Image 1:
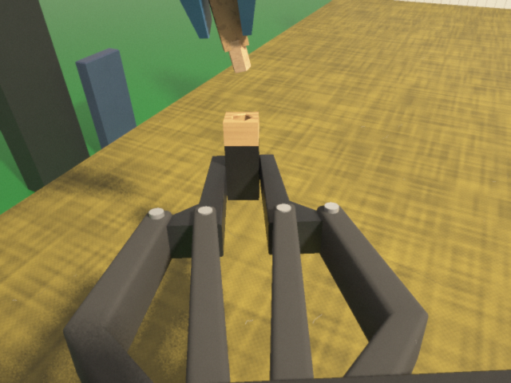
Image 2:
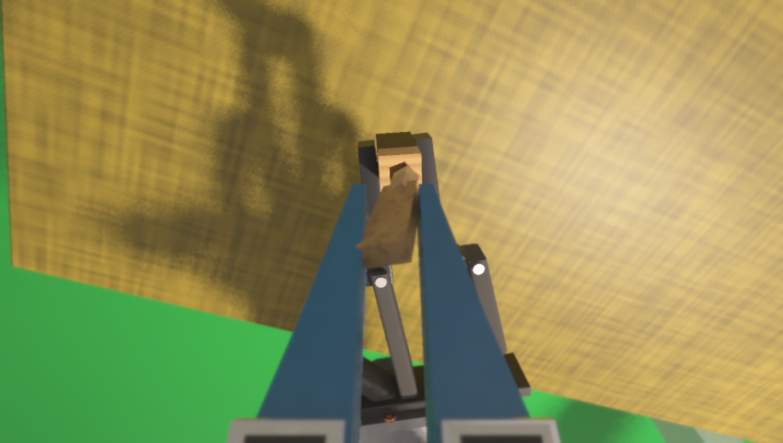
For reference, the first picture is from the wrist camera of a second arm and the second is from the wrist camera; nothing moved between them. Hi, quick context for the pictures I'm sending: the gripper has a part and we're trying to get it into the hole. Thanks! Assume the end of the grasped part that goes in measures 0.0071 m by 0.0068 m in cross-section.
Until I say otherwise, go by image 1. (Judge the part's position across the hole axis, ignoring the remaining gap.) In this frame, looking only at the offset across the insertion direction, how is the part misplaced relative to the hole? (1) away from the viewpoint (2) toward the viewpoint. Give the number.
1
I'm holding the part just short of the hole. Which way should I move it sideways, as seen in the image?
Left.
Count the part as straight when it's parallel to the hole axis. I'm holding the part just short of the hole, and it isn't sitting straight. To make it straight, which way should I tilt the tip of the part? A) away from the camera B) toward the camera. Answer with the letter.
B
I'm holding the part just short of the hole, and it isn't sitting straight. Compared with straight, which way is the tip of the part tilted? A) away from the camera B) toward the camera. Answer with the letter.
A
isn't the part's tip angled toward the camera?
no
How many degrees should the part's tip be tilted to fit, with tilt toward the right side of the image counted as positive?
-13°
